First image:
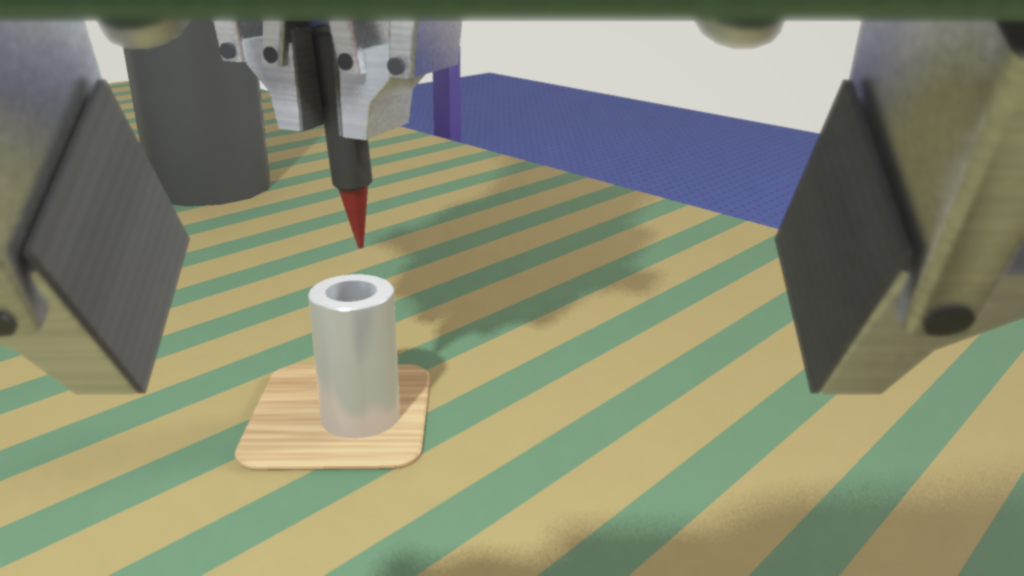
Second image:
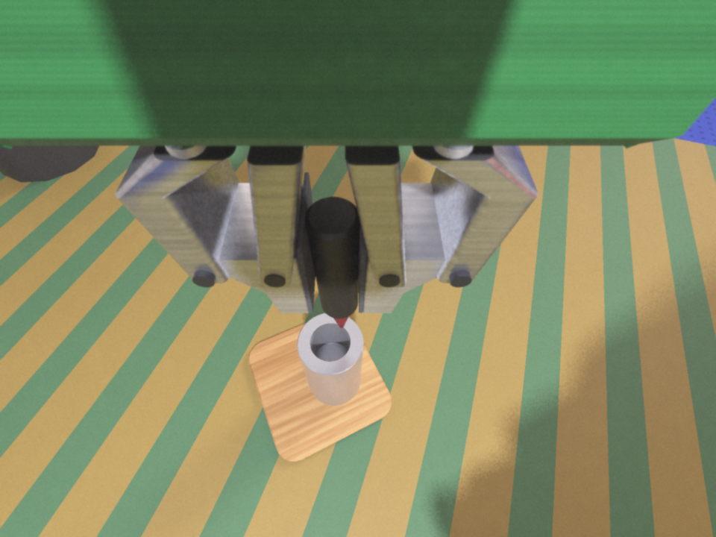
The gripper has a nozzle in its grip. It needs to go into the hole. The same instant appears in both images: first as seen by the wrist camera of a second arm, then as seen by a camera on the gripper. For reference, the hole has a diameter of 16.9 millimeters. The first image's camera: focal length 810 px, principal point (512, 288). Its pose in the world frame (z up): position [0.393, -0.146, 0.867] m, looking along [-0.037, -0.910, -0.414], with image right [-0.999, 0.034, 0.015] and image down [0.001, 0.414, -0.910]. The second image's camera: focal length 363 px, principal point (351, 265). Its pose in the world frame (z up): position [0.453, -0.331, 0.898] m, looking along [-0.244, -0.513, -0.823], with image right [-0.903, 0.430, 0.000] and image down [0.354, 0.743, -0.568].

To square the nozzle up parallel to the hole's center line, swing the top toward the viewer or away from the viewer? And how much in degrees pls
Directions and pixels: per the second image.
5 degrees away

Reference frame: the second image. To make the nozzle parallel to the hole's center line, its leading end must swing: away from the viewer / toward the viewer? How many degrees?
5 degrees toward

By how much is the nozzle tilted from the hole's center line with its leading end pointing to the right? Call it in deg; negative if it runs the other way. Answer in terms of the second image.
+1

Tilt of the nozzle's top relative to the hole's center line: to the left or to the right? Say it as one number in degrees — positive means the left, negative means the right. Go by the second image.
+1

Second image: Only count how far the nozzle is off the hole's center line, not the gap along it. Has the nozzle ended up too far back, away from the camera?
No

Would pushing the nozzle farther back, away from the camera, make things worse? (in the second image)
No

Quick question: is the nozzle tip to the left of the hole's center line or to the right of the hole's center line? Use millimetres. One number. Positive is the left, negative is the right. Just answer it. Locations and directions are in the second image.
-5.0
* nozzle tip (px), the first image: (360, 247)
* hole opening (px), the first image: (351, 290)
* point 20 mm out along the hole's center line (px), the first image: (347, 233)
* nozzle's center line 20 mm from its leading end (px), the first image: (353, 188)
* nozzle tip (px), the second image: (341, 325)
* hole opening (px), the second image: (330, 341)
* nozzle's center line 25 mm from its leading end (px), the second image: (339, 297)
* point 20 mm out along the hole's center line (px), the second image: (327, 320)
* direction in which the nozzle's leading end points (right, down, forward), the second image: [0.01, 0.50, 0.87]
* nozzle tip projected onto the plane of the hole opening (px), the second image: (342, 342)
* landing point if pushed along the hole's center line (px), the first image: (363, 294)
